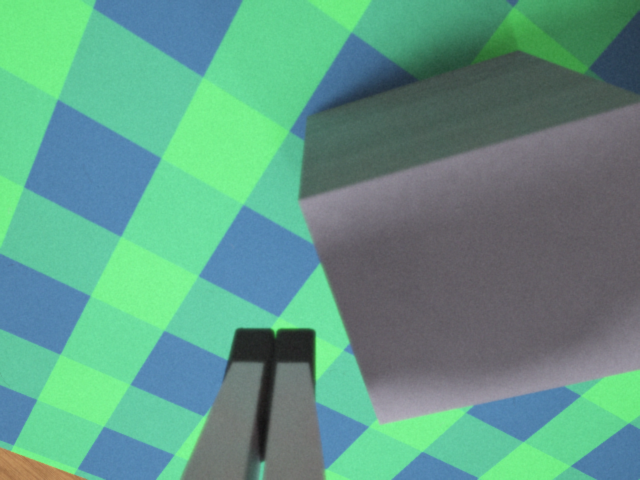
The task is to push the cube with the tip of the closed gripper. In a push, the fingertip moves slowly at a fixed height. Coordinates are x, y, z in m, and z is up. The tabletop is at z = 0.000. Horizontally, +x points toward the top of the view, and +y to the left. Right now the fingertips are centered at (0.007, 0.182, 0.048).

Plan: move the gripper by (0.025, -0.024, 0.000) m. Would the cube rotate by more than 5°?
Yes.
